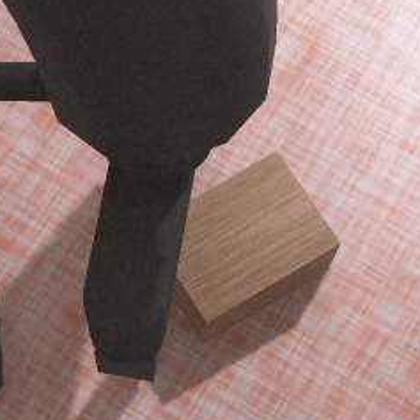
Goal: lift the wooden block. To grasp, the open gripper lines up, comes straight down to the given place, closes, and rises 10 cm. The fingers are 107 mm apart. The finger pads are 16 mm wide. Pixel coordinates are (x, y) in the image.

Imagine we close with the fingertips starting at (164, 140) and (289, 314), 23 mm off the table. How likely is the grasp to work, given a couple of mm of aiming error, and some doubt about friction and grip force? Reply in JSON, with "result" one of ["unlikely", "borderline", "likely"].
{"result": "likely"}
